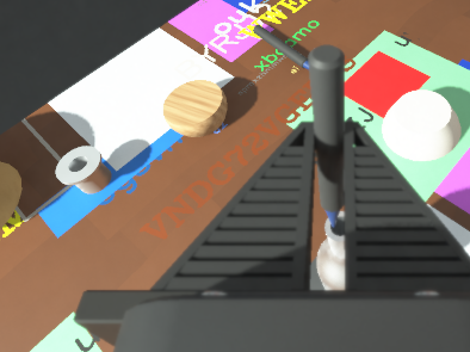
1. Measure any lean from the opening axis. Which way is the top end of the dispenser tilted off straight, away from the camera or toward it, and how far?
Away from the camera, 2 degrees
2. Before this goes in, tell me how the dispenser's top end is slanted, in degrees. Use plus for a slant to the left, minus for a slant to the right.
-6°
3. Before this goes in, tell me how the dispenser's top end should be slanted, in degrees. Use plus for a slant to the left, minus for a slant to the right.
+6°
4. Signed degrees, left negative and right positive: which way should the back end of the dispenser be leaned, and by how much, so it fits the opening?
-6°
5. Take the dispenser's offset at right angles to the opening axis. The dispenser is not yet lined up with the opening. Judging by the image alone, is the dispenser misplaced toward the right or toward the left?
Toward the left
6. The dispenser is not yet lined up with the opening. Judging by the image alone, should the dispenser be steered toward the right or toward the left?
Toward the right
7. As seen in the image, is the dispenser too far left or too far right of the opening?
Too far left
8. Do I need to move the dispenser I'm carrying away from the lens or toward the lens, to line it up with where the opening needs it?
I need to move it away from the lens.
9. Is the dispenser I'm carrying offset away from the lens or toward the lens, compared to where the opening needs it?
It's offset toward the lens.
